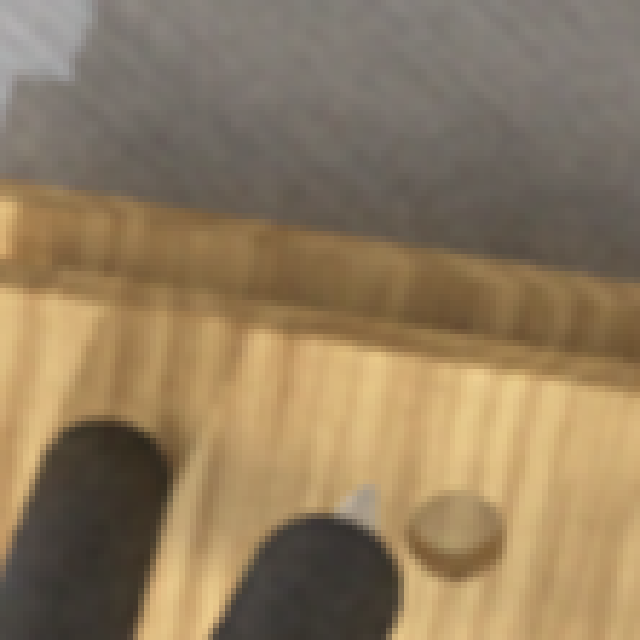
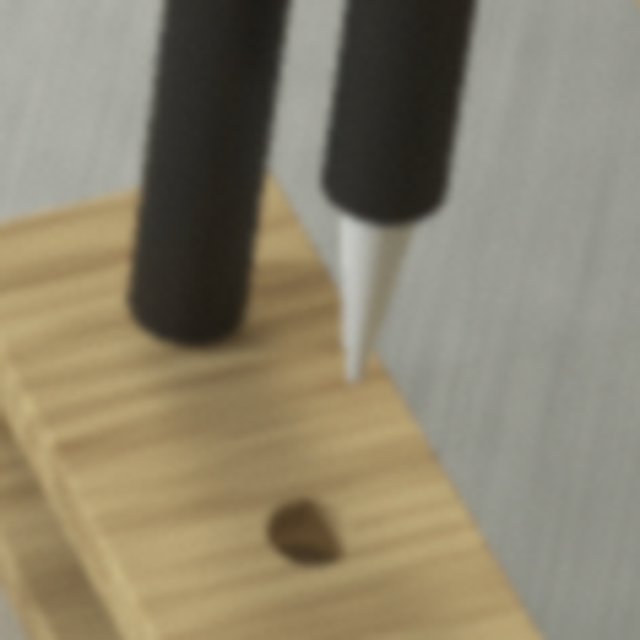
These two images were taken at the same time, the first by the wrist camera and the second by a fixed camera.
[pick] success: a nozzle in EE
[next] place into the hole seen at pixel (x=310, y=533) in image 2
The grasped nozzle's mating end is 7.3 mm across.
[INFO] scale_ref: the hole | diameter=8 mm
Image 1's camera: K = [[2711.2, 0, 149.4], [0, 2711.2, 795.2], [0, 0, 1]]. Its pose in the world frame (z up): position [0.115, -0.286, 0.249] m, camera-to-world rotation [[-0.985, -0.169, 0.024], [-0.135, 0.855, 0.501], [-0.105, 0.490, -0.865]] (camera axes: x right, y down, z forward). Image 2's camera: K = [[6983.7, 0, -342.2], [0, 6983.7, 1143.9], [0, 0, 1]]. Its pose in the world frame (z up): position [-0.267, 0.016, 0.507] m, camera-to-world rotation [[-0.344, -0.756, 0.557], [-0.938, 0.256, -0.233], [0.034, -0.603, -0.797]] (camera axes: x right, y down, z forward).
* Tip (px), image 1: [369, 493]
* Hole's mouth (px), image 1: [456, 536]
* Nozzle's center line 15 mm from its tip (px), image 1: [338, 559]
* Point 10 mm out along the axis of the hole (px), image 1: [455, 588]
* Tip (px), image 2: [354, 377]
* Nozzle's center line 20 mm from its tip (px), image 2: [382, 197]
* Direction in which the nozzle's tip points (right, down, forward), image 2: [-0.05, 0.70, 0.71]
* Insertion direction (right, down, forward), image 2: [-0.03, 0.60, 0.80]
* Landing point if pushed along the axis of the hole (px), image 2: [342, 453]
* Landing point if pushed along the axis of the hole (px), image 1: [373, 444]
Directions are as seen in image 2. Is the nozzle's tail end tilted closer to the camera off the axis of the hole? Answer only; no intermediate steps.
No
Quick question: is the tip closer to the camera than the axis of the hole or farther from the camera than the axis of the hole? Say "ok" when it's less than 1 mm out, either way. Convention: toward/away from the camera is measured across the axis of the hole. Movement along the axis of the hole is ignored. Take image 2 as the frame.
Farther
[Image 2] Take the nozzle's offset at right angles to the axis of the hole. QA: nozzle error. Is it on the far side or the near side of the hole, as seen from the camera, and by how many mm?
Far side, 10.2 mm
